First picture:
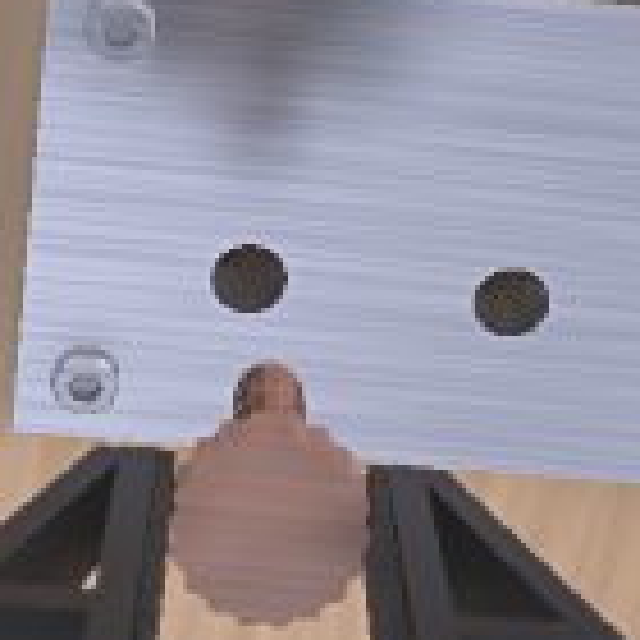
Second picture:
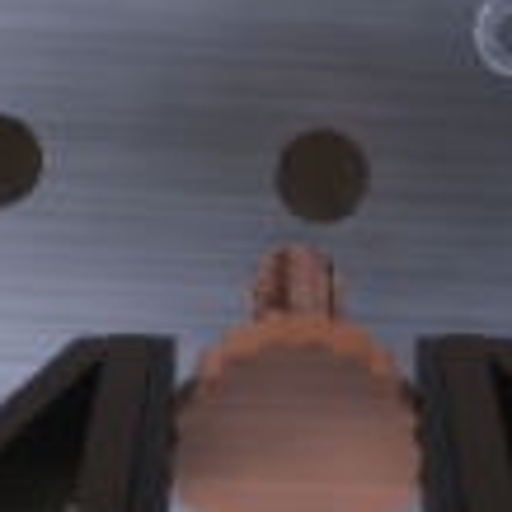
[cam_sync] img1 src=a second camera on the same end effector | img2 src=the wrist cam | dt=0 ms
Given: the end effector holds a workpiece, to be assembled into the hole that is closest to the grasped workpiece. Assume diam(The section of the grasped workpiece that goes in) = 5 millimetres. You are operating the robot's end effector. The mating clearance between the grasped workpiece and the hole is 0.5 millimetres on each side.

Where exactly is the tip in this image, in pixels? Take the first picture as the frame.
(269, 394)
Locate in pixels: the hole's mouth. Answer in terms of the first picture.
(249, 279)
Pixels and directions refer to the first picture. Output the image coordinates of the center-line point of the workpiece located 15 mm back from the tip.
(269, 490)
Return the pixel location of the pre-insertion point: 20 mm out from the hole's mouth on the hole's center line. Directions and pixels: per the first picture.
(254, 419)
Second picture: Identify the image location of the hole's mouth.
(322, 176)
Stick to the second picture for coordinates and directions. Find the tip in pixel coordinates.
(296, 285)
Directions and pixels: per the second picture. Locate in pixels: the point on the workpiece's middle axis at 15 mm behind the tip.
(296, 405)
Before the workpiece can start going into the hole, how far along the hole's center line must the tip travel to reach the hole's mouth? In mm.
20 mm
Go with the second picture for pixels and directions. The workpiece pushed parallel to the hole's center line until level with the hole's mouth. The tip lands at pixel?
(309, 210)
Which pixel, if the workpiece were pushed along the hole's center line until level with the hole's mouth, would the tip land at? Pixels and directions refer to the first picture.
(261, 255)
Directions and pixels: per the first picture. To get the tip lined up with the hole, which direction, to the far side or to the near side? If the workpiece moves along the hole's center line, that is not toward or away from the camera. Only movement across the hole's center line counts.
Far side
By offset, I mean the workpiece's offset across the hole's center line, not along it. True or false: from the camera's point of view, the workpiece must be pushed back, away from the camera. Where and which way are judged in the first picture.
True
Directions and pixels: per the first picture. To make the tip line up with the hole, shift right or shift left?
Left
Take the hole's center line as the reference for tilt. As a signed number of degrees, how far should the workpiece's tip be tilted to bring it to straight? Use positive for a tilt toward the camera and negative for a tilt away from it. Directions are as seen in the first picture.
+10°
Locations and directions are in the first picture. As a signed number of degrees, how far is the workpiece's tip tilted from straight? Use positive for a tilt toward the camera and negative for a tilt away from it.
-10°
